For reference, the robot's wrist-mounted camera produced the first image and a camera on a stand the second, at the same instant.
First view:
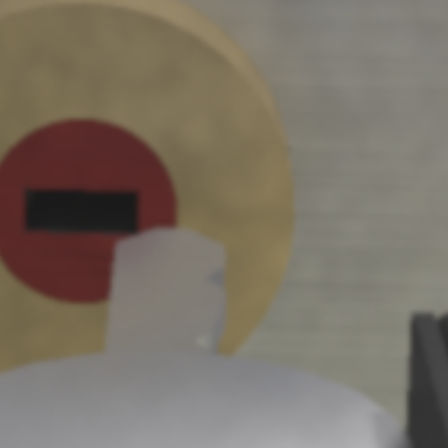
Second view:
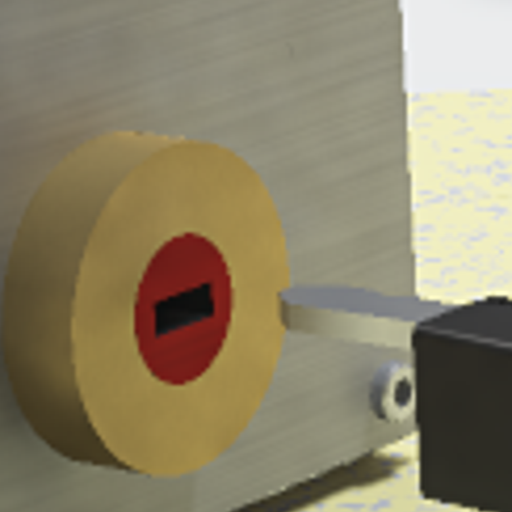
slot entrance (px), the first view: (81, 211)
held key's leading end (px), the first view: (172, 247)
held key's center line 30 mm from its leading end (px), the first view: (166, 435)
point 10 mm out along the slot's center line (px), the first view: (73, 260)
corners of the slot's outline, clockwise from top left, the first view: (24, 187), (139, 190), (138, 235), (23, 232)
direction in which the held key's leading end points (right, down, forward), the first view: [0.00, -0.14, 0.99]
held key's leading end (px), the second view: (286, 303)
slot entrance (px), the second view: (183, 309)
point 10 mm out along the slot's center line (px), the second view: (274, 323)
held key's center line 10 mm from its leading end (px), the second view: (378, 316)
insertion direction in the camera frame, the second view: [-0.85, -0.14, 0.51]
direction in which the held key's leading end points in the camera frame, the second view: [-0.85, -0.13, 0.51]
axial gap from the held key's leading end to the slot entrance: 6 mm
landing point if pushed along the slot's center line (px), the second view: (229, 294)
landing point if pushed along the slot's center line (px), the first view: (173, 217)
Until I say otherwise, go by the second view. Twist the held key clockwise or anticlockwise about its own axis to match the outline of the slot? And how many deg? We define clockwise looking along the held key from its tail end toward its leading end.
0°
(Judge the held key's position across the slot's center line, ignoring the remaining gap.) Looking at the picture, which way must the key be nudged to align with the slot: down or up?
Down
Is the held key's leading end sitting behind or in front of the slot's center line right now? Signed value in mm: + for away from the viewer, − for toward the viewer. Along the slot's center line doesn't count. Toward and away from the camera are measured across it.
6
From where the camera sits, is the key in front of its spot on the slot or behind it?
behind
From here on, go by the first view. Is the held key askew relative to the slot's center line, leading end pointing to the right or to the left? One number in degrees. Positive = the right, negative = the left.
0
